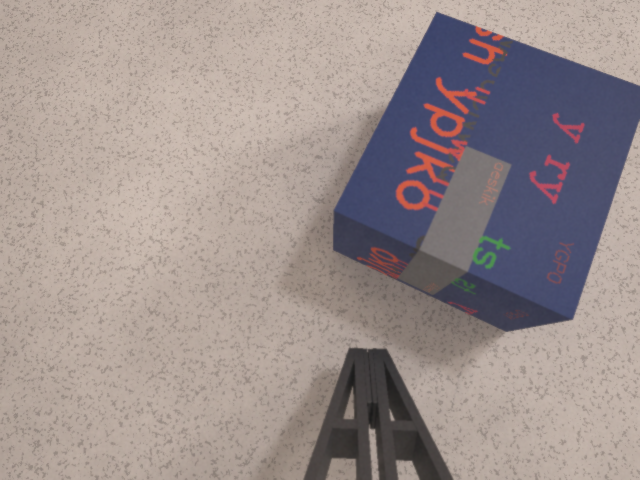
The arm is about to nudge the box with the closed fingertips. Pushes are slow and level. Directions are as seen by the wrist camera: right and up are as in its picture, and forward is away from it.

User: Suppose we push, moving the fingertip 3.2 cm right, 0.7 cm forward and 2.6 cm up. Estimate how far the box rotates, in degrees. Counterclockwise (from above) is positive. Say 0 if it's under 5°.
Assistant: 14

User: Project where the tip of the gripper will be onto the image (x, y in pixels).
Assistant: (472, 268)
